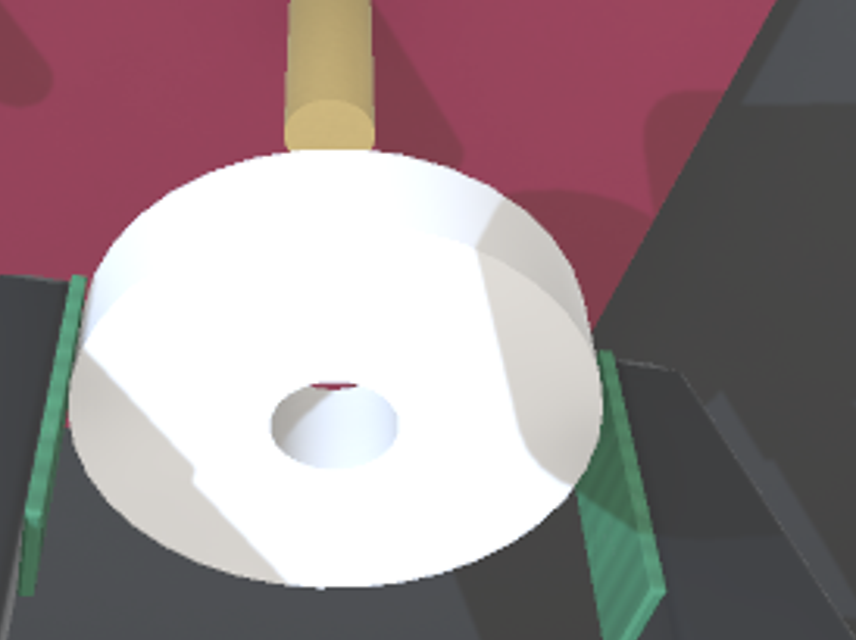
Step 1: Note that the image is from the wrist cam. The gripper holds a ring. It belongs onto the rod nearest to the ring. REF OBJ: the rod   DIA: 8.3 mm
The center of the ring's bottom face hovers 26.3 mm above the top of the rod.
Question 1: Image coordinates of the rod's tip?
[329, 135]

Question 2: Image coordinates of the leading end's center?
[333, 347]

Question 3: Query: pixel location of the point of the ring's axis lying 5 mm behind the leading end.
[334, 394]

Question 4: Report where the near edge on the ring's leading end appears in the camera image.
[334, 146]

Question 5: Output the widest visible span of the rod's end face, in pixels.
91 px

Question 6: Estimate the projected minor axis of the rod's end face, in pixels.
70 px

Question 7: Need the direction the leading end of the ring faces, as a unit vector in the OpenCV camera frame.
[0.01, -0.63, 0.77]

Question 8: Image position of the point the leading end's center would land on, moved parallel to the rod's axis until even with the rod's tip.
[334, 131]

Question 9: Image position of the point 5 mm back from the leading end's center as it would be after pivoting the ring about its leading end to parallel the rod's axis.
[333, 397]

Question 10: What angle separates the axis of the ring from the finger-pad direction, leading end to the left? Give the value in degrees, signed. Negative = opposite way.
-0.1

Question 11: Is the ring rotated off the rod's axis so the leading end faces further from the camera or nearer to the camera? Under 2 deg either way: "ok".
further

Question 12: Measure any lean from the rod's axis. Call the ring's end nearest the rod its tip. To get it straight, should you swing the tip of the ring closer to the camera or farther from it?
closer

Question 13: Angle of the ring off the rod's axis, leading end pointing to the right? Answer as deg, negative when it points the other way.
-0.5

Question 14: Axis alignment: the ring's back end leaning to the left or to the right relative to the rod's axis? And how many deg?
right, 0.5 deg

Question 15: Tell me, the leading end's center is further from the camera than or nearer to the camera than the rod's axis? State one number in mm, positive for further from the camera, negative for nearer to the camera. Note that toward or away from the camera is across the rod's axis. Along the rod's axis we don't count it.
-0.5

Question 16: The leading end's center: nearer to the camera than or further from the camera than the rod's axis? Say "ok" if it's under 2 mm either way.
ok

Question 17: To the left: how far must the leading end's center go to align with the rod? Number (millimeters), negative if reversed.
0.4
